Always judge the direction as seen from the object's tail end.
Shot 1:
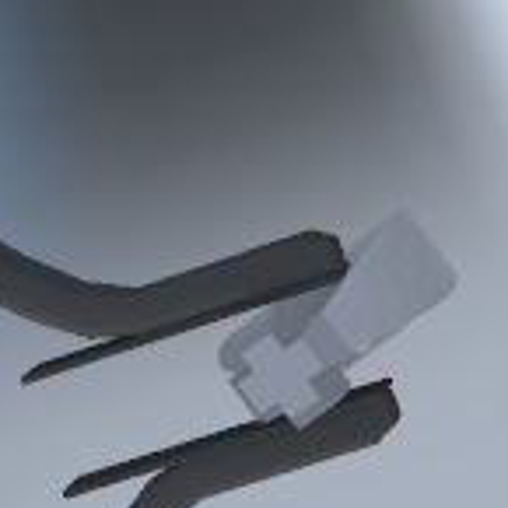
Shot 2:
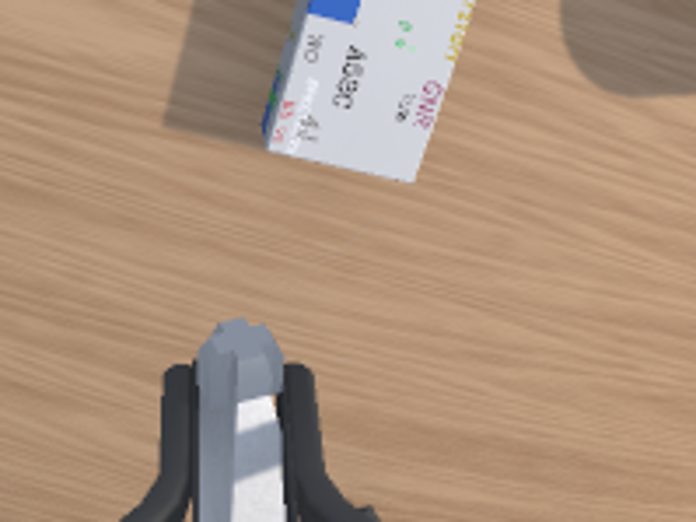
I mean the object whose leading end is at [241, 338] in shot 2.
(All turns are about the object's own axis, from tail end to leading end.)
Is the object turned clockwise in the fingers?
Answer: Yes

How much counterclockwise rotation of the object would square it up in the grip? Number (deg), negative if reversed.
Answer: 18

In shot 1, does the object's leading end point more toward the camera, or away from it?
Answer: Toward
